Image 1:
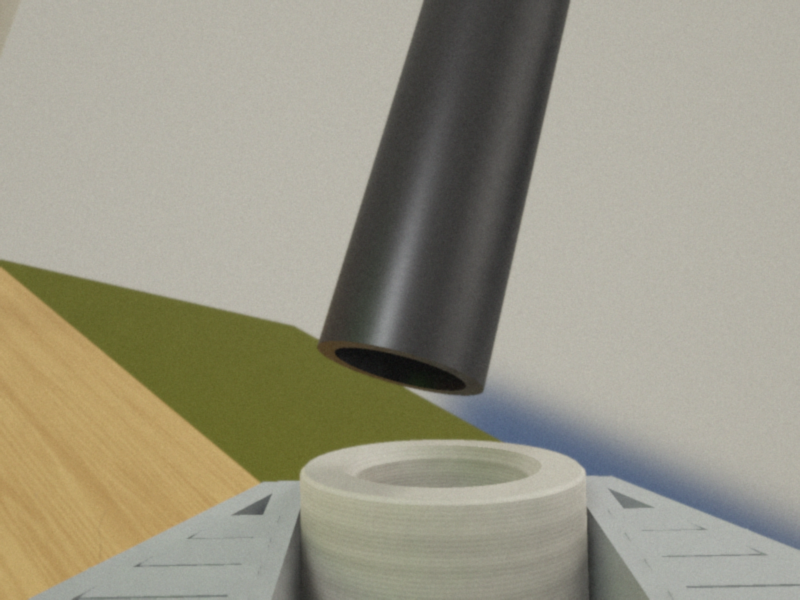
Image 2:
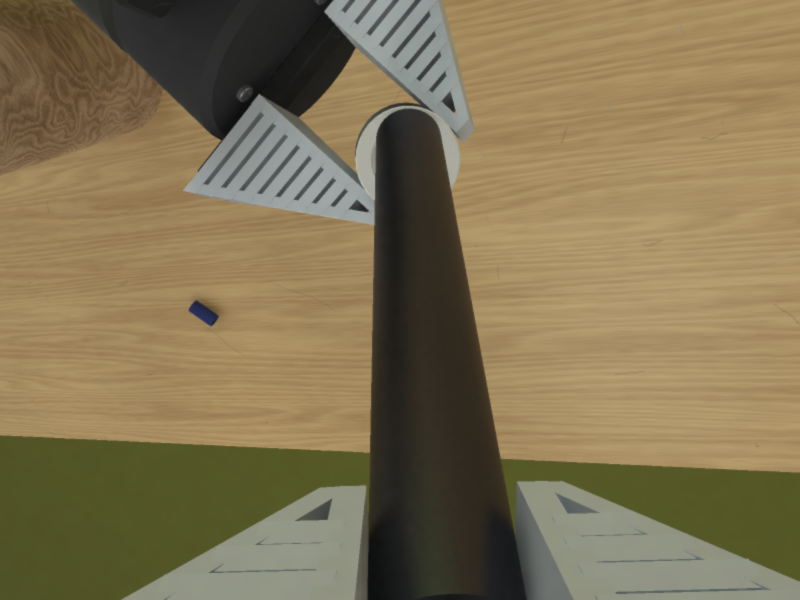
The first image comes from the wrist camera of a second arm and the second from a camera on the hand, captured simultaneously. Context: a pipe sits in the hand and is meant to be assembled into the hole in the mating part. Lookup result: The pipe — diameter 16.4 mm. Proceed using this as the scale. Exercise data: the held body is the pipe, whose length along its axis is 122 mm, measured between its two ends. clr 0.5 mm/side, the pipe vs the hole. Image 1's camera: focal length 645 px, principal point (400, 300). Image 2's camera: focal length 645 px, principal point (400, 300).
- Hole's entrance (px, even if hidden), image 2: (408, 160)
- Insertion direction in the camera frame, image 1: [0.01, 1.00, -0.04]
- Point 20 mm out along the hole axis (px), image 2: (410, 165)
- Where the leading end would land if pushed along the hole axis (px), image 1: (401, 472)
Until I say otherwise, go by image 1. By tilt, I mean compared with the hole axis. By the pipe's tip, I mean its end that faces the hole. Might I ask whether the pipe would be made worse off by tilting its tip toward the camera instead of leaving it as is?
Yes
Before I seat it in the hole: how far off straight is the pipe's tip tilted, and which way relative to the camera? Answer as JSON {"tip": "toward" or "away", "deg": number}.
{"tip": "toward", "deg": 16}
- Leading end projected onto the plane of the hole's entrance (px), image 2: (407, 139)
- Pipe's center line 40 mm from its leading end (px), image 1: (488, 34)
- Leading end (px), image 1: (399, 370)
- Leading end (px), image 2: (408, 140)
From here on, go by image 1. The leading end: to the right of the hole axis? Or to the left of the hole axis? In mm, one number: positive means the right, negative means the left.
-4
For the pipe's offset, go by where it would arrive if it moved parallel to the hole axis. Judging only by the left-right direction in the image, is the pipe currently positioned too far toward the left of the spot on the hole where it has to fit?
Yes
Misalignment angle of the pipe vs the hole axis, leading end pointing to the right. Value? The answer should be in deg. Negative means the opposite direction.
-15
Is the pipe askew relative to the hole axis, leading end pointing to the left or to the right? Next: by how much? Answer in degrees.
Left, 15 deg
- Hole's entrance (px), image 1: (440, 463)
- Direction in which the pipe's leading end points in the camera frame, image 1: [-0.25, 0.92, -0.29]
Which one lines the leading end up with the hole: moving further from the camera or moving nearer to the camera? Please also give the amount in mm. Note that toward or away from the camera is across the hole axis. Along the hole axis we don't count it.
Further, 4 mm
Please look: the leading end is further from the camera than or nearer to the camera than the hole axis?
Nearer
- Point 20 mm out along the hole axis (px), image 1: (437, 265)
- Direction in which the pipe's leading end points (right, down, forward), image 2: [-0.02, -0.60, 0.80]
